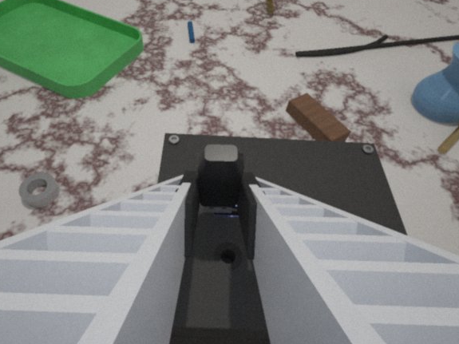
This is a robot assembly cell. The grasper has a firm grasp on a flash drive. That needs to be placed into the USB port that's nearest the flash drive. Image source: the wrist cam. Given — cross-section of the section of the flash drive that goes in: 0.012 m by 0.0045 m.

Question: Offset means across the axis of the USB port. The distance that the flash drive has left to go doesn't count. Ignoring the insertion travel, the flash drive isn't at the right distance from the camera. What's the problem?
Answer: It's too close to the camera.
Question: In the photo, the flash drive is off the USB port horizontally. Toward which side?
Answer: The left side
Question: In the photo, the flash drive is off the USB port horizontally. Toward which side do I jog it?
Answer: The right side
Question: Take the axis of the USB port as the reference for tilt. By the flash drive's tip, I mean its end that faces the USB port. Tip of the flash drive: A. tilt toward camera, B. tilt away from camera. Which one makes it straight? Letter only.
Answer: A
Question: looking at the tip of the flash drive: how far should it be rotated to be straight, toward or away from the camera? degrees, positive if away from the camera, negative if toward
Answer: -8°
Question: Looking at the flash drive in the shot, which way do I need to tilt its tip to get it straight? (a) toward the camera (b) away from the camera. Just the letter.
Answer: a
